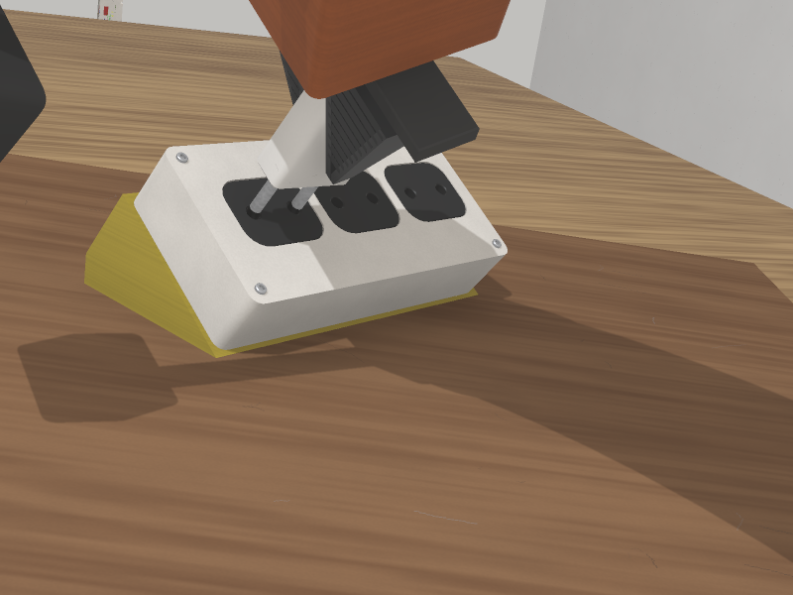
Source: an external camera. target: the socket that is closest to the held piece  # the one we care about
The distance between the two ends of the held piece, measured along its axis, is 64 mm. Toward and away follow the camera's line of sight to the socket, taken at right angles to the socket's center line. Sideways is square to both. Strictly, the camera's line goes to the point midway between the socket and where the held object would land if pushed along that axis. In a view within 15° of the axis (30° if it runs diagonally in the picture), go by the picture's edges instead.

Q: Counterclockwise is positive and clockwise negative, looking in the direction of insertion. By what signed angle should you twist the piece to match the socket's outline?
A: +2.2°
